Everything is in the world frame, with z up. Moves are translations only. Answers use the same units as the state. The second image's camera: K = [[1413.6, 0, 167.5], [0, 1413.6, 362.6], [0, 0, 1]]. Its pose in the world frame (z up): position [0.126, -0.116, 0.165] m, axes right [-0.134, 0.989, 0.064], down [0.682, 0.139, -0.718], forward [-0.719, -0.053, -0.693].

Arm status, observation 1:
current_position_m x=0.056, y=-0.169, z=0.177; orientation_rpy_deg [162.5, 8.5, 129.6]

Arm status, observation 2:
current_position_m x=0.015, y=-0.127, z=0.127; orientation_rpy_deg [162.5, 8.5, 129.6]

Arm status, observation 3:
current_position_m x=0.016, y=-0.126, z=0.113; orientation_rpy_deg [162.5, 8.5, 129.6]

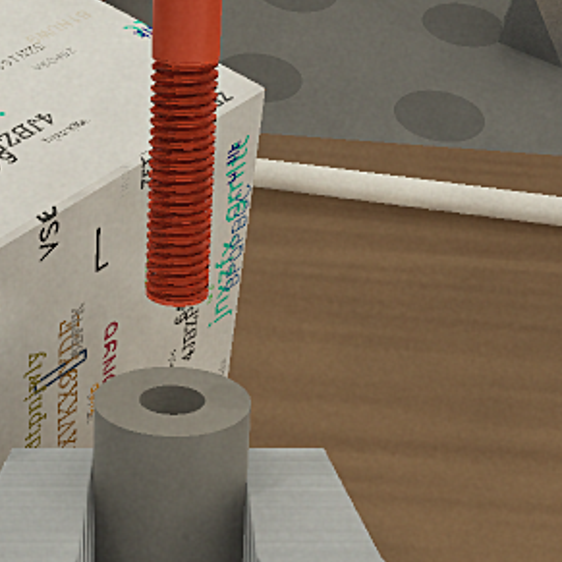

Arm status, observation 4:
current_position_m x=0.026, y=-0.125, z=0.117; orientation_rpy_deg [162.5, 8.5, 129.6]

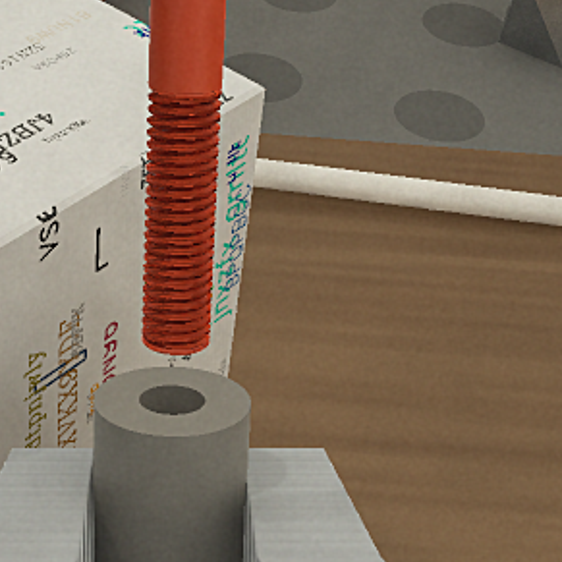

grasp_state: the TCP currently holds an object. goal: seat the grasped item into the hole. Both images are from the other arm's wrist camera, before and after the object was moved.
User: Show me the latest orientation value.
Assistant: [162.5, 8.5, 129.6]

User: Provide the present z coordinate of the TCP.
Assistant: 0.117
